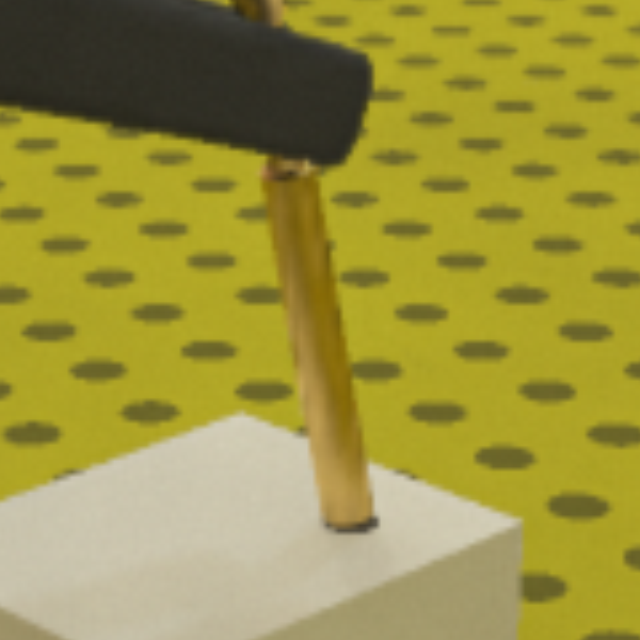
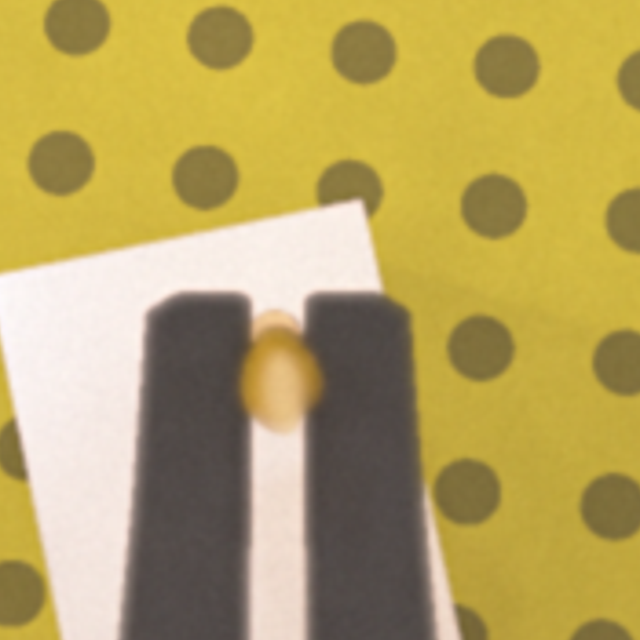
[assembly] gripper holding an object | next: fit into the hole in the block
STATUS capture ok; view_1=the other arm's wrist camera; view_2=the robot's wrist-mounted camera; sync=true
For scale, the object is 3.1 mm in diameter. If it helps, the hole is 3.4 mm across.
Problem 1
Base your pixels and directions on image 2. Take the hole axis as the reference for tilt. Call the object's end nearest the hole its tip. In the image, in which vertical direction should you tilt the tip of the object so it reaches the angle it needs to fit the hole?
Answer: Down
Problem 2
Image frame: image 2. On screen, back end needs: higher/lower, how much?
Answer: Higher, 11.8°
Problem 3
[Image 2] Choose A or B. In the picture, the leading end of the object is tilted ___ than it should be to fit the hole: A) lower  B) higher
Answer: B
